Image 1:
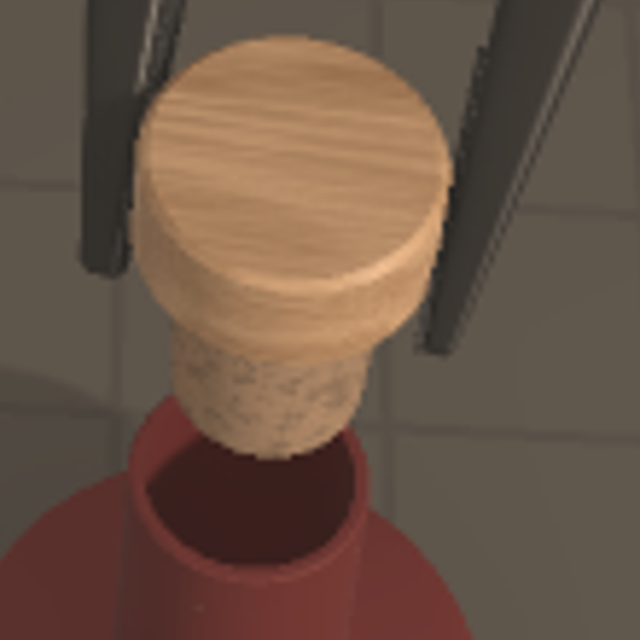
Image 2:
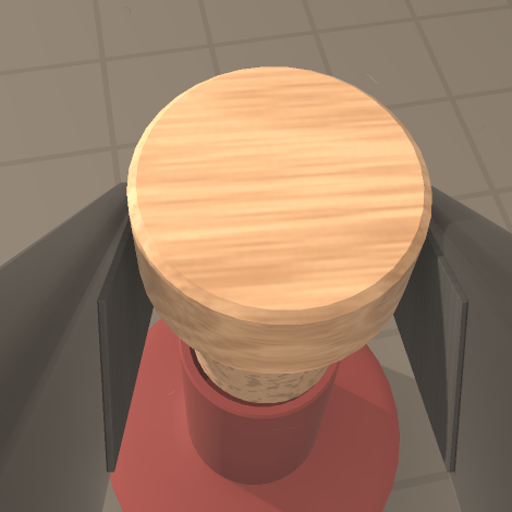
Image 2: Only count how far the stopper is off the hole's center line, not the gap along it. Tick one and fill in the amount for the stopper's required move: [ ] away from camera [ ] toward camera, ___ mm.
Away from camera, 5 mm

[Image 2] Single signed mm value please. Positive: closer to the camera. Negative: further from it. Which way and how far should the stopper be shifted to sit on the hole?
-5

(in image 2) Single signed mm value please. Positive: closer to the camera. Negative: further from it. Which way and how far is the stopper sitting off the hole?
5
